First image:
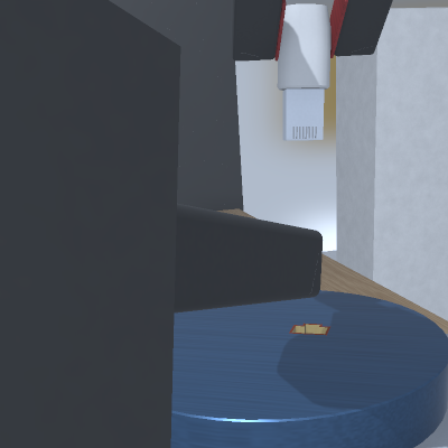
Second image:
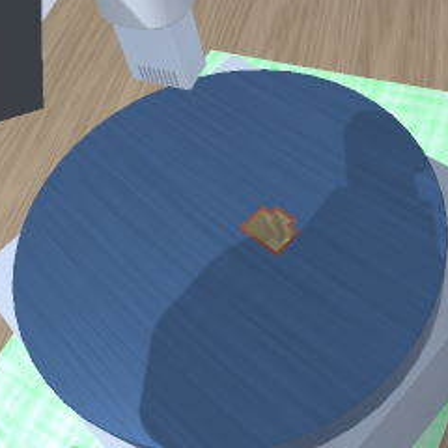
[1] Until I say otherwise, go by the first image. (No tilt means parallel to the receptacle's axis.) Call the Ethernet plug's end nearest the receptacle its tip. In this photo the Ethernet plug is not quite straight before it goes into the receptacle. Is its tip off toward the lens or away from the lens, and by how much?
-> Toward the lens, 2°

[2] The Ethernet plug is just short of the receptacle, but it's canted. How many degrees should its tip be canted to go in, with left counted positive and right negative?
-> -2°

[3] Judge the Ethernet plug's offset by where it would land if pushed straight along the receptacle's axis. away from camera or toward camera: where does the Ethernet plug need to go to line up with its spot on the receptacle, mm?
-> away from camera, 7.7 mm

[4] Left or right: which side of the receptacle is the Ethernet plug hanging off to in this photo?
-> left

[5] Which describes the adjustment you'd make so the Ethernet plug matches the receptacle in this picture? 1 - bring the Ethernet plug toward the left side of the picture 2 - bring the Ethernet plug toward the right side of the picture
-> 2
